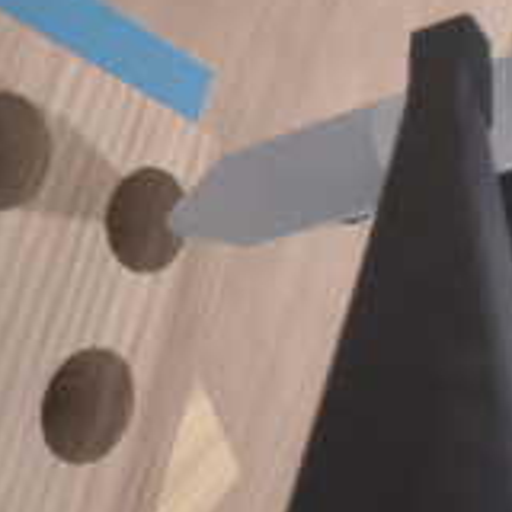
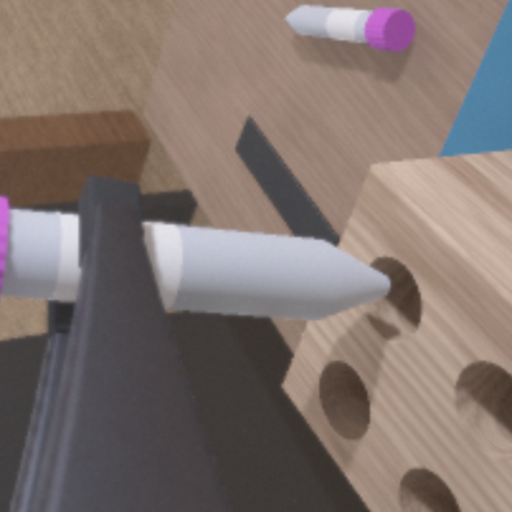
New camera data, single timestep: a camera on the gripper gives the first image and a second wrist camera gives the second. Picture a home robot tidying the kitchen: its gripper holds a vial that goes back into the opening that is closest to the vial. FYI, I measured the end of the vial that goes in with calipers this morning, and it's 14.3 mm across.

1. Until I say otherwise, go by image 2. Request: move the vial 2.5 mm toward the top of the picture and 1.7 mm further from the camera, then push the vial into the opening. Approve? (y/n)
No. That move goes the wrong way. Tilt the vial's rear end 13° toward the bottom of the picture and 10° nearer to the camera, pivoting on its tip. Move the vial 2.5 mm toward the bottom of the picture and 1.7 mm further from the camera. Then slide it straight in.
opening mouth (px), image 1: [149, 220]
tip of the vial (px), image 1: [174, 222]
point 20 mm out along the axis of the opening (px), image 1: [248, 220]
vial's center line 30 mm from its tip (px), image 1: [341, 167]
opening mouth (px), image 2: [390, 299]
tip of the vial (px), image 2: [384, 285]
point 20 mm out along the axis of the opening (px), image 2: [298, 315]
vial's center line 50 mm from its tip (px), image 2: [111, 261]
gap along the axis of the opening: 2.0 mm
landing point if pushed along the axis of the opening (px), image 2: [393, 284]
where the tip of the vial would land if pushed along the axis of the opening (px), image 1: [165, 222]
